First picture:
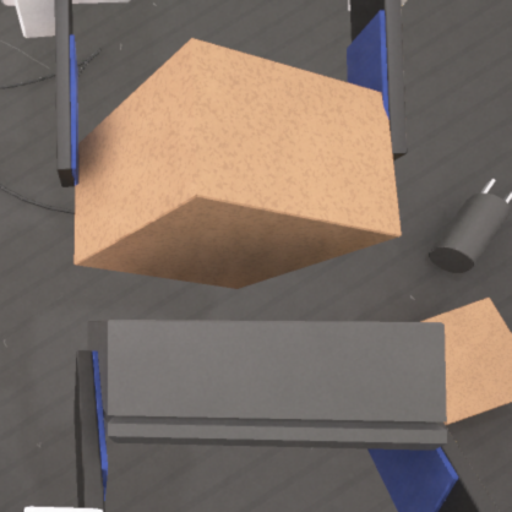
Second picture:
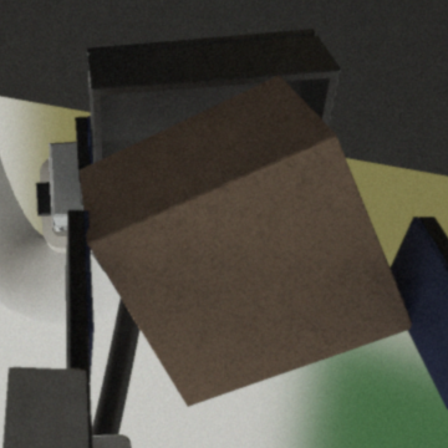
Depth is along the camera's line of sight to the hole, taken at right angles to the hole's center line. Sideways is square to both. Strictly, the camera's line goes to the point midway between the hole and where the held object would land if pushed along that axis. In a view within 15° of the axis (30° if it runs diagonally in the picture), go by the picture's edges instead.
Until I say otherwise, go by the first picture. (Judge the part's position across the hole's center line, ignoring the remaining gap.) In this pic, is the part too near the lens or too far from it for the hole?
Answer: Too far
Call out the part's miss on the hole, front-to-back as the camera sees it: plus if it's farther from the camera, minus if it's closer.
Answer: +2.6 mm
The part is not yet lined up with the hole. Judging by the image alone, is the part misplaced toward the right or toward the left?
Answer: Toward the left
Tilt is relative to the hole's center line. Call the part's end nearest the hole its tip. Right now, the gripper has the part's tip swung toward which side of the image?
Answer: Right
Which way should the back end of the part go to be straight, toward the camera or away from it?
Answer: Toward the camera, by 11°.
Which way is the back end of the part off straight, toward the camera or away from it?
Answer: Away from the camera, by 11°.
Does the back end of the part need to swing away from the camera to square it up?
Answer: No
